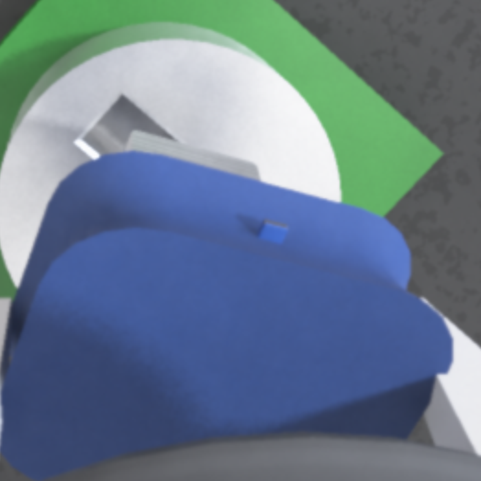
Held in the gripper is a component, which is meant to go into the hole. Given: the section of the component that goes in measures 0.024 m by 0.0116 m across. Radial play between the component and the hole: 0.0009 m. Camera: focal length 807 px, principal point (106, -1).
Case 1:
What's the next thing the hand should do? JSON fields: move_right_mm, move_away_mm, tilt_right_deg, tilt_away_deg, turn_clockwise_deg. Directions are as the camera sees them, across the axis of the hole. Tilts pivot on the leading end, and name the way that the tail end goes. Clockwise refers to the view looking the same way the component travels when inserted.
{"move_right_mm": -6.1, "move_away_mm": 3.3, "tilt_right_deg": 6, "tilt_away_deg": -14, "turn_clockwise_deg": 24}
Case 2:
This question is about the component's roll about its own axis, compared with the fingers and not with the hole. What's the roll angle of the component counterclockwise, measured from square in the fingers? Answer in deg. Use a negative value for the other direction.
-18
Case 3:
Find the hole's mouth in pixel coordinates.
(147, 156)
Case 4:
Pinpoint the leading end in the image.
(183, 170)
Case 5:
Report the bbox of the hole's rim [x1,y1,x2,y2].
[80, 94, 212, 217]
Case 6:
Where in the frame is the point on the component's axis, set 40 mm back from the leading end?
(208, 341)
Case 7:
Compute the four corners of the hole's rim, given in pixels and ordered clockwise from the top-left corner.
(122, 94), (212, 171), (170, 217), (80, 141)
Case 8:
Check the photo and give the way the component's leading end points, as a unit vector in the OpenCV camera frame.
[0.00, -0.40, 0.92]
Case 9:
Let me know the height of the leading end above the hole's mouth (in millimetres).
22.3 mm
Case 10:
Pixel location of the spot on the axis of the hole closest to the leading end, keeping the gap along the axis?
(157, 196)
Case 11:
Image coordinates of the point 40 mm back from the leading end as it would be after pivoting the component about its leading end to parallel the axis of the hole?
(221, 272)
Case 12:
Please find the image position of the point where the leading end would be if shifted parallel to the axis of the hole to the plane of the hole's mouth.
(170, 133)
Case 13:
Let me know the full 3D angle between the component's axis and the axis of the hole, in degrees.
16 deg
